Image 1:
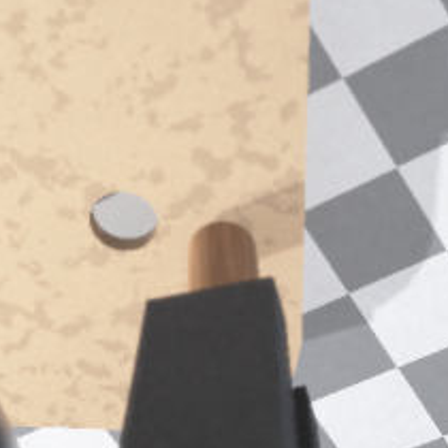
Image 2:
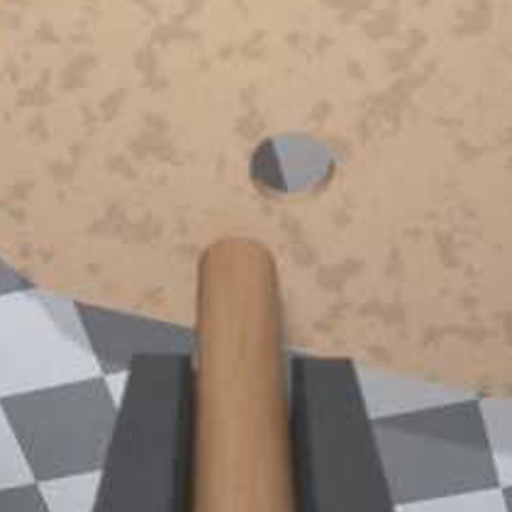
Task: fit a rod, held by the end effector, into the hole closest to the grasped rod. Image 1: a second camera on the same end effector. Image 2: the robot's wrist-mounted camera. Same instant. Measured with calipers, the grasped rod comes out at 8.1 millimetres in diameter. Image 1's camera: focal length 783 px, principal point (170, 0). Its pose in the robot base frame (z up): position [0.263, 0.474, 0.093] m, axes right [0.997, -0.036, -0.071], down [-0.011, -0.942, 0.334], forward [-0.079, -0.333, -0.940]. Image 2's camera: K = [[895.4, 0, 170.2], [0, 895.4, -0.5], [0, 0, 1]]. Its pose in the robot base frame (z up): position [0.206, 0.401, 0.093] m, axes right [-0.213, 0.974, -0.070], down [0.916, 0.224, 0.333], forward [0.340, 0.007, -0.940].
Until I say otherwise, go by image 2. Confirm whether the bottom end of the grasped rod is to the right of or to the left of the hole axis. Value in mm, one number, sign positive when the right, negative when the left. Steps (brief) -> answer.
Tip at (236, 268), hole at (291, 168)
Gap along the axis ≈ 1.6 mm
Pushed straight in, it lands at (236, 259)
Its miss has a component of 59.1 px to the left
Scale that way ≈ 9.74 px/mm
Offset = 59.1 / 9.74 = 6.1 mm
Final answer: -6.1
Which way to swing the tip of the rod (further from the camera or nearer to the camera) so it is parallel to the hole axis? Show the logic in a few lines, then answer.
If it were straight, the rod would be seen about 36° from end-on
It's seen about 39° from end-on
Its back end leans 39 - 36 = 3° further from the camera, so its tip points nearer to the camera
Final answer: Further
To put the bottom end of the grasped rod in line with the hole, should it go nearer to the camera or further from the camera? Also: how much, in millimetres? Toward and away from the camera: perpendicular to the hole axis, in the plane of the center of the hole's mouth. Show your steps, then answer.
Image 2: tip at (236, 268), hole at (291, 168)
Image 1: tip at (222, 250), hole at (123, 221)
Let g be the gap along the axis, d the offset away from image 2's camera, and s the offset to the right in image 2
s ≈ -6.1 mm
In image 2 it looks 9.6 mm out along the axis: 0.5 g + 0.86 d + 0.06 s = 9.6
In image 1 it looks 0.9 mm out along the axis: 0.59 g - 0.41 d - 0.7 s = 0.9
Solving: g = 1.7 mm, d = 10.6 mm
Final answer: Nearer, 10.6 mm
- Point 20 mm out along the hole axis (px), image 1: (97, 345)
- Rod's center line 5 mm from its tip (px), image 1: (223, 277)
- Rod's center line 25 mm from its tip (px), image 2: (242, 479)
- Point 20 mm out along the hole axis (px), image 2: (305, 296)
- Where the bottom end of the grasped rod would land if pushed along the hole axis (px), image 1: (222, 242)
